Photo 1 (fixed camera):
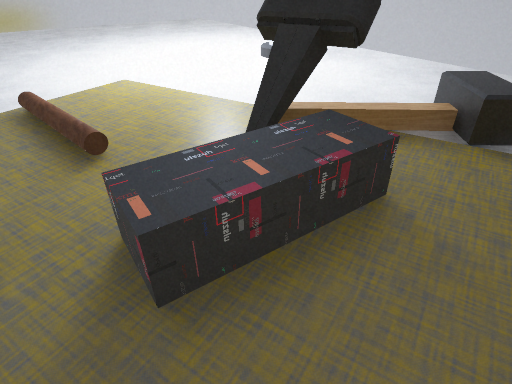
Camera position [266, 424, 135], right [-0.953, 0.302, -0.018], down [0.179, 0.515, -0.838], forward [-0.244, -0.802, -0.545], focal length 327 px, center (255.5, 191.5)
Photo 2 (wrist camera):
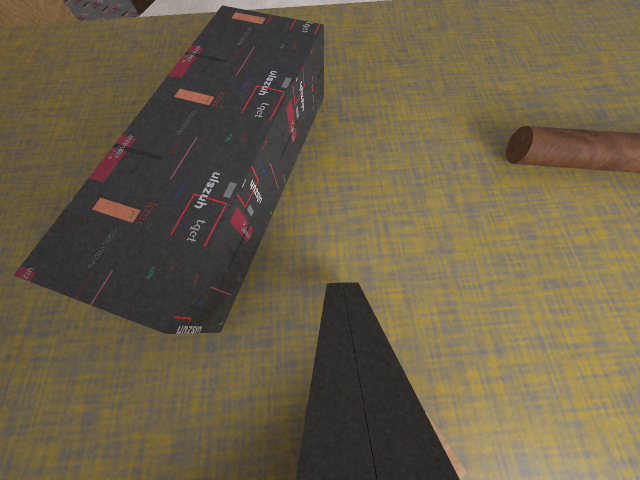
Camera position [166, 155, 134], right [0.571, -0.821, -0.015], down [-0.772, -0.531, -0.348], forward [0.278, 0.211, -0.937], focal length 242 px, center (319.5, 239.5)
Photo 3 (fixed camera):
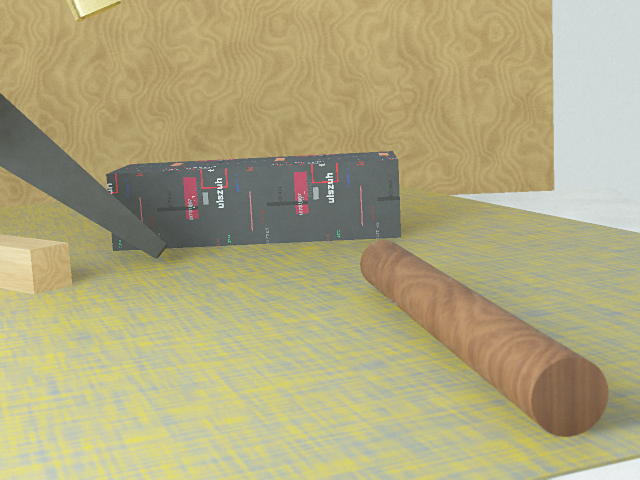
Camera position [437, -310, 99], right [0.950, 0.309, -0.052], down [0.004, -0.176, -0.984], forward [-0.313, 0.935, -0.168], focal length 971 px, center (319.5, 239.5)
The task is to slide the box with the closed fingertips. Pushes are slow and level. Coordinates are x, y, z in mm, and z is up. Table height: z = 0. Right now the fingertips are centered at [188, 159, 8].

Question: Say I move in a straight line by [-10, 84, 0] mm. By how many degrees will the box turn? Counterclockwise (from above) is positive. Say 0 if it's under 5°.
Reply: -20

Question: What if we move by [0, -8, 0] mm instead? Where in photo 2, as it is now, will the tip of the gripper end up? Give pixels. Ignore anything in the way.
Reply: [355, 297]

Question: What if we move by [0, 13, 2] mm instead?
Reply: [321, 273]

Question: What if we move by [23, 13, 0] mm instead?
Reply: [345, 240]
